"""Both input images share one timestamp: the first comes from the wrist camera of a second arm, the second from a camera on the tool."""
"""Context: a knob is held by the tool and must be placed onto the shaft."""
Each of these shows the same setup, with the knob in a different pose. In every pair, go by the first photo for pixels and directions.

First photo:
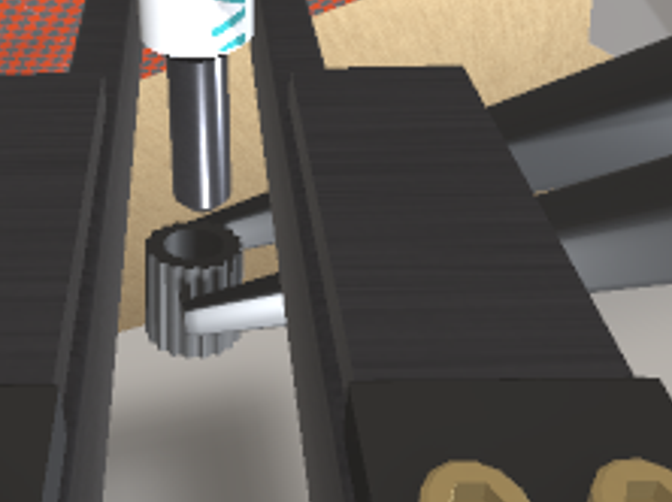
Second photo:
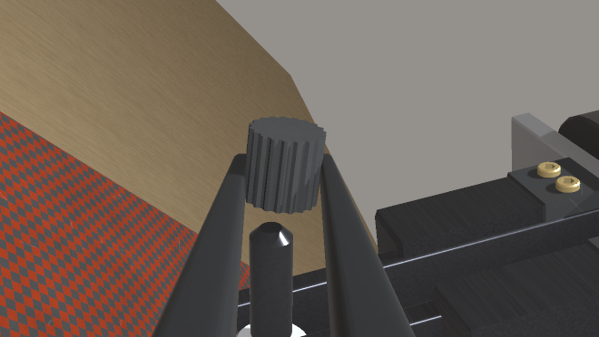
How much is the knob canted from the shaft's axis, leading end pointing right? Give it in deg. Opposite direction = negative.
2
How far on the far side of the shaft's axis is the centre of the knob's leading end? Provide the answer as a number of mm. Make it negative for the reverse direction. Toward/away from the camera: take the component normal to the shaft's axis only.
-2

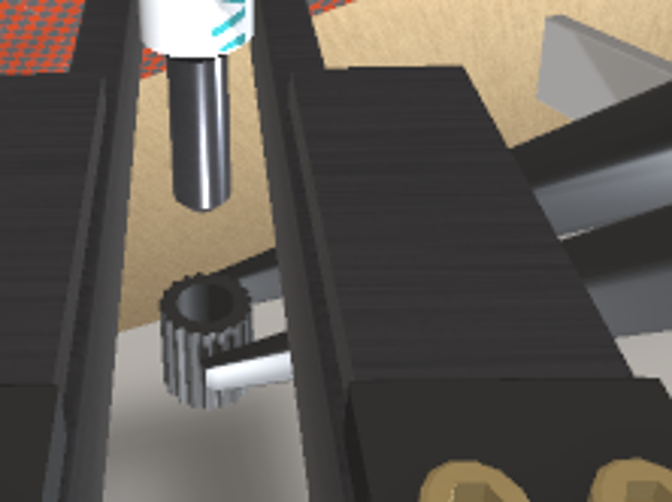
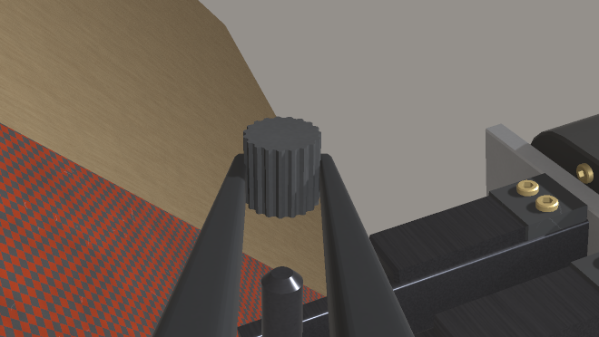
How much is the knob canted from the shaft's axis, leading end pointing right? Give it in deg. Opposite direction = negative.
0
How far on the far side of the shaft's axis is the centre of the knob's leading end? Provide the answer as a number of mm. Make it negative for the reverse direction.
0
